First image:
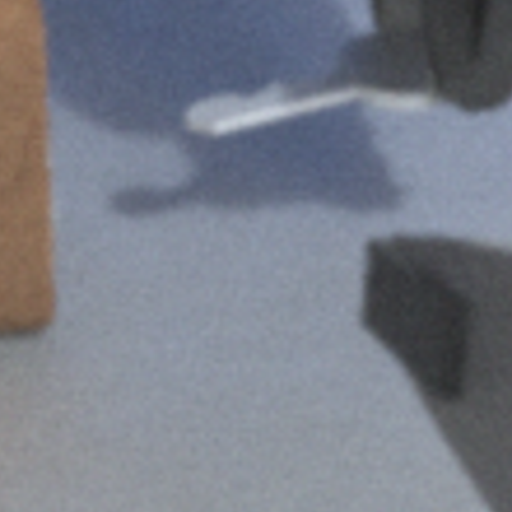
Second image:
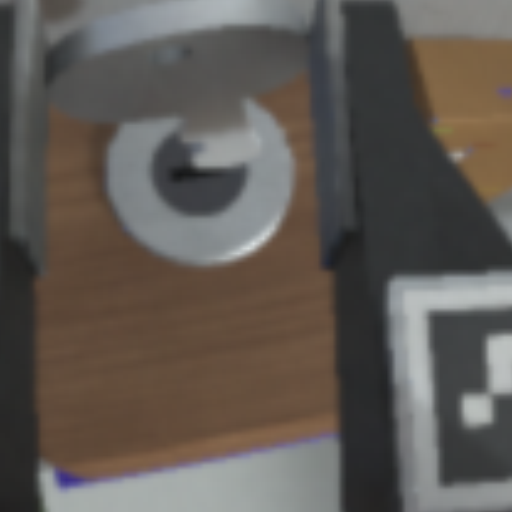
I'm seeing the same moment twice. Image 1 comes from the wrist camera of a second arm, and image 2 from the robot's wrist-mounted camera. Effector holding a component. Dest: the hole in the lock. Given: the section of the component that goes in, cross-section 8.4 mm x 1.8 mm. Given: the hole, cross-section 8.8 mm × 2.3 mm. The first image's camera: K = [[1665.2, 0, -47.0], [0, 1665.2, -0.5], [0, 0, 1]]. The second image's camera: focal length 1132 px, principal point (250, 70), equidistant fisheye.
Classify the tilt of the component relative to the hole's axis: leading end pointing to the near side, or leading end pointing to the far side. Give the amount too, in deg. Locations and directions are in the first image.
Near side, 6 degrees
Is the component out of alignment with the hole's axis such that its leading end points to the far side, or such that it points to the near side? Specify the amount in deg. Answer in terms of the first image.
Near side, 6 degrees
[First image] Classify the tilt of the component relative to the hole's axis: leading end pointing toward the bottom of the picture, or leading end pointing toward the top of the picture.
Down
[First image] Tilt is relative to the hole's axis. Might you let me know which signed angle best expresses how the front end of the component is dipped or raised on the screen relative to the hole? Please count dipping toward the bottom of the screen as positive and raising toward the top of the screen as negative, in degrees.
+8°
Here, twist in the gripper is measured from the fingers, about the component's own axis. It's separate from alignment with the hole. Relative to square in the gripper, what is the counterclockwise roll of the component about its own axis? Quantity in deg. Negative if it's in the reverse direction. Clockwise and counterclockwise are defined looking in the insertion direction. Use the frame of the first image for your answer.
9
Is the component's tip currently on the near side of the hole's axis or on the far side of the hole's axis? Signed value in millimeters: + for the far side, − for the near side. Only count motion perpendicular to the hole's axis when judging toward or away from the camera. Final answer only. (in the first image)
-5.5
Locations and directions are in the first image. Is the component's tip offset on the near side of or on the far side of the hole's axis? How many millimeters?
Near side, 5.5 mm
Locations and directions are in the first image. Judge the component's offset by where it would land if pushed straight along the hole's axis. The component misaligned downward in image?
No
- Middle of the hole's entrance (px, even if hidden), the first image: (44, 162)
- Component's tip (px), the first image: (187, 121)
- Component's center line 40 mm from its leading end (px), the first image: (406, 67)
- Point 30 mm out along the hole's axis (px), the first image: (217, 146)
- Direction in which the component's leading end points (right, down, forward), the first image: [-0.96, 0.22, -0.15]
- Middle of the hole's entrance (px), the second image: (199, 170)
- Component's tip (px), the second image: (228, 159)
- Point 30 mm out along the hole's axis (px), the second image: (201, 95)
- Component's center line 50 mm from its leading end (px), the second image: (162, 31)
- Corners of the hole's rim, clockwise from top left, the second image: (168, 168), (227, 157), (230, 172), (171, 183)
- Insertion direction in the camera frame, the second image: [-0.05, 0.39, 0.92]
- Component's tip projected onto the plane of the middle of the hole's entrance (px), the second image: (223, 212)
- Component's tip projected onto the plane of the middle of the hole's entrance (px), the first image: (45, 133)
